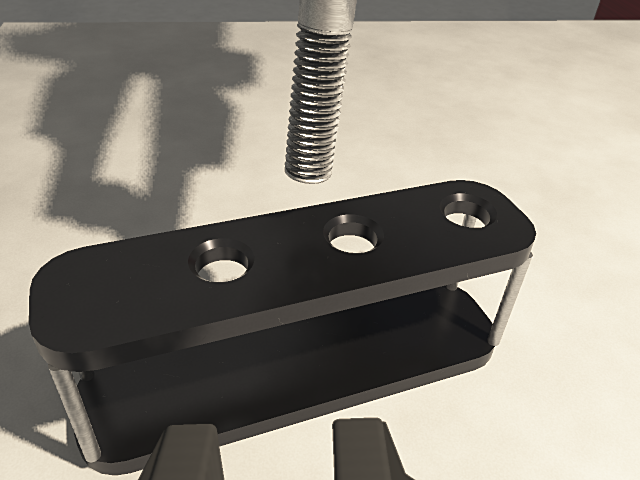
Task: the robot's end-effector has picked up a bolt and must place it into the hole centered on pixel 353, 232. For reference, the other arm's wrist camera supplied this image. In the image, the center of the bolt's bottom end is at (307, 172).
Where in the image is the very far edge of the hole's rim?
(353, 218)
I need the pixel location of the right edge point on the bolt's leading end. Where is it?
(329, 175)
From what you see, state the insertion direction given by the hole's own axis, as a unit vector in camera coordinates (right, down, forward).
[-0.05, 0.77, 0.63]
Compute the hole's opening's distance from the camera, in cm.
19.4 cm
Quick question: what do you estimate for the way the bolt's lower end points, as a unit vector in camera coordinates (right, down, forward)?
[-0.12, 0.82, 0.55]
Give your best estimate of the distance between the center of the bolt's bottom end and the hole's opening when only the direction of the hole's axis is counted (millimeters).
19.2 mm
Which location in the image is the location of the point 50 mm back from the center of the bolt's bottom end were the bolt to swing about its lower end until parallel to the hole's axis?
(313, 17)
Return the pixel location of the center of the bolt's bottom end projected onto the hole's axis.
(358, 186)
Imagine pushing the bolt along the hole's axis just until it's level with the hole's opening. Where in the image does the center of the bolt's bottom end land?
(305, 219)
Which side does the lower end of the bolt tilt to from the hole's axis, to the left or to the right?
Left
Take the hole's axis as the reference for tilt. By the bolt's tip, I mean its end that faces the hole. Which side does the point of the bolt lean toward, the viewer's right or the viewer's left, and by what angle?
The viewer's left, 4°
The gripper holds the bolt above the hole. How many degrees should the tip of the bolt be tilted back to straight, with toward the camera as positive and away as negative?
-6°
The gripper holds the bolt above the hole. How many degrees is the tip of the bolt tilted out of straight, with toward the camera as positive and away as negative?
+6°
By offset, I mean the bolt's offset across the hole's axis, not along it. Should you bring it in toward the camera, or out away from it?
In toward the camera
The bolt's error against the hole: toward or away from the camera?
Away
